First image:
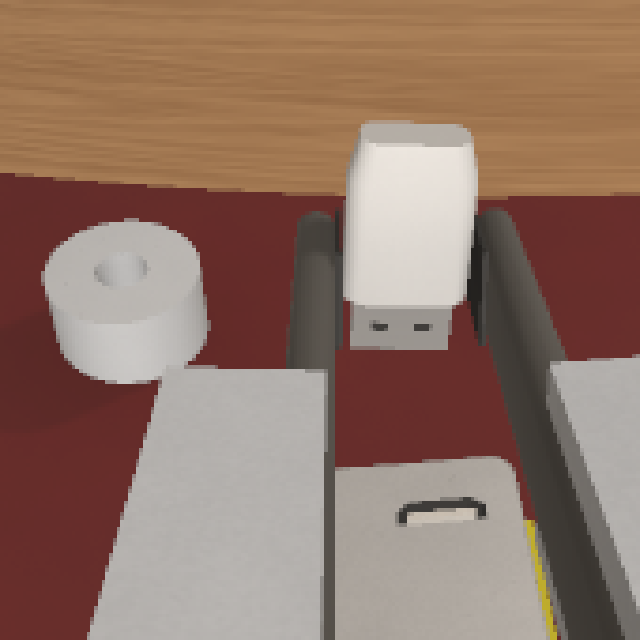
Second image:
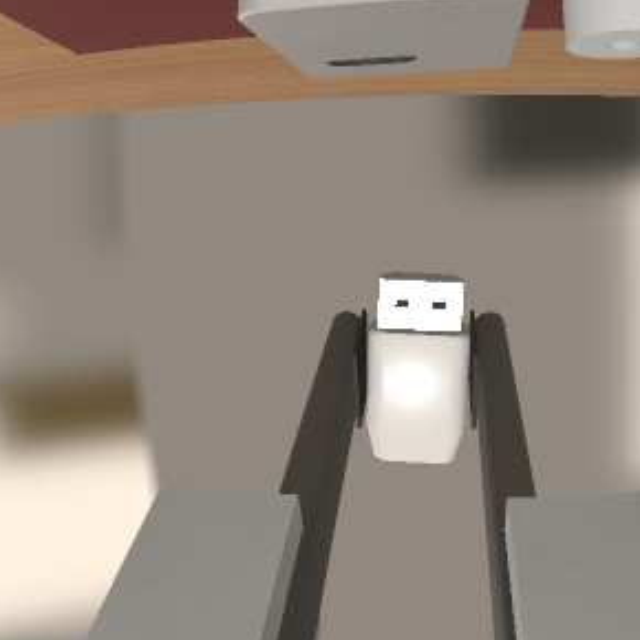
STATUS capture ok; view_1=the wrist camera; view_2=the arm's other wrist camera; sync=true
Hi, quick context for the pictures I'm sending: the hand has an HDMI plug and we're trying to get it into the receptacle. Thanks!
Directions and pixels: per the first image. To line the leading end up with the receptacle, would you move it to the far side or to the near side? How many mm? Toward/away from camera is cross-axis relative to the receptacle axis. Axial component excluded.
6.2 mm to the near side
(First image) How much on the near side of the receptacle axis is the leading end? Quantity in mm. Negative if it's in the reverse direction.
-6.2
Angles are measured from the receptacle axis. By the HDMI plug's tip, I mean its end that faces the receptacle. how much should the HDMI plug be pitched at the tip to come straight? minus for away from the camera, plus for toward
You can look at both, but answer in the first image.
-10.8°
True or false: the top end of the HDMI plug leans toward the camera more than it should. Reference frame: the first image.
False
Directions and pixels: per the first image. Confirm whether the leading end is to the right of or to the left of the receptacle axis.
left
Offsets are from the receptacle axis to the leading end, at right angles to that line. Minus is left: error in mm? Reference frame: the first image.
-6.8 mm
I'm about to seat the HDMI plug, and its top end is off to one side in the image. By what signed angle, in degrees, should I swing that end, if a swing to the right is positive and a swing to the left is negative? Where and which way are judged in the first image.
-4.6°
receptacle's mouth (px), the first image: (441, 511)
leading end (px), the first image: (397, 341)
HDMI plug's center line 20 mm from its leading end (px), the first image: (408, 226)
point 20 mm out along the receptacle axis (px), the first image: (443, 437)
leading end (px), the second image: (422, 276)
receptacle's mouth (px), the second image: (372, 61)
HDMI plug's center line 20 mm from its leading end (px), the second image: (417, 383)
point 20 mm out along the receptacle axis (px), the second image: (376, 185)
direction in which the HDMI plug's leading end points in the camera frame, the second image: [0.05, -0.97, -0.23]
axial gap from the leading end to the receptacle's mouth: 35.5 mm
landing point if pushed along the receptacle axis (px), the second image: (413, 68)
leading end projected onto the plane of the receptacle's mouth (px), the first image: (399, 482)
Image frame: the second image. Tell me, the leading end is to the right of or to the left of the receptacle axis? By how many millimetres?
6.8 mm right
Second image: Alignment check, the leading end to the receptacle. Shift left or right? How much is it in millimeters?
6.8 mm left
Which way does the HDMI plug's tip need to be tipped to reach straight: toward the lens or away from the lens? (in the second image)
Away from the lens, by 10.8°.
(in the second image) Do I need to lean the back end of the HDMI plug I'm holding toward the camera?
Yes.
